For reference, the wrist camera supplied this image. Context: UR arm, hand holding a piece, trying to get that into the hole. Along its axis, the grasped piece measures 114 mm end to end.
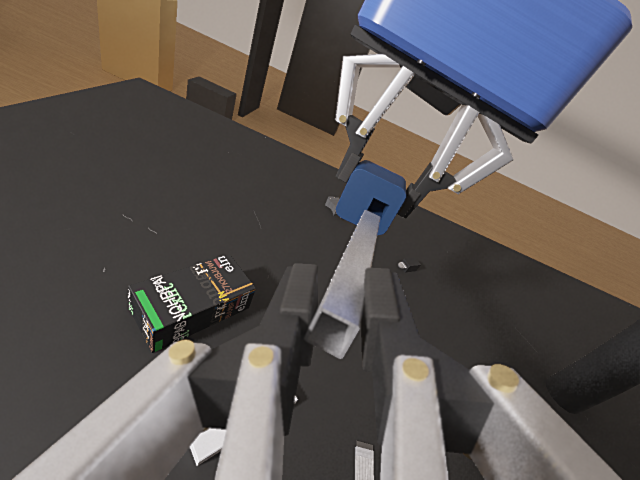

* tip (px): (369, 221)
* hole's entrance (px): (377, 208)
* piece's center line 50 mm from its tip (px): (360, 247)
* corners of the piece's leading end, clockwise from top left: (364, 209), (381, 217), (373, 232), (357, 224)
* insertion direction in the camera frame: [0.25, -0.41, 0.88]
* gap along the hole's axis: 2.57 cm
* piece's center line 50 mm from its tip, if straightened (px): (356, 262)
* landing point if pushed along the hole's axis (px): (373, 206)
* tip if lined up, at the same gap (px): (373, 223)
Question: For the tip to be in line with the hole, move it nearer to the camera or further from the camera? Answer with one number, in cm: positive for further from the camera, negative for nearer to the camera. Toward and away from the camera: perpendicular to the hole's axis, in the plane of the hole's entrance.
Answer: 0.06
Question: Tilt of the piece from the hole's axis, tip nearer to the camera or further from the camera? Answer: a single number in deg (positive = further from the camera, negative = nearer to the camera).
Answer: 8
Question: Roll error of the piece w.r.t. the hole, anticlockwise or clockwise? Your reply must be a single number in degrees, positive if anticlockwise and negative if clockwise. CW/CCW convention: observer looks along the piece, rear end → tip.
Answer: 1
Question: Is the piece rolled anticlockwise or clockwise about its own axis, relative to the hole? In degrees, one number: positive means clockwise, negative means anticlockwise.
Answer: -1
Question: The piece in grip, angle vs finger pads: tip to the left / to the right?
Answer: right
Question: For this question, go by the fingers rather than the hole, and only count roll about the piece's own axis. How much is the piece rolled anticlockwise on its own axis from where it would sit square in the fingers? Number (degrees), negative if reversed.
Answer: -22
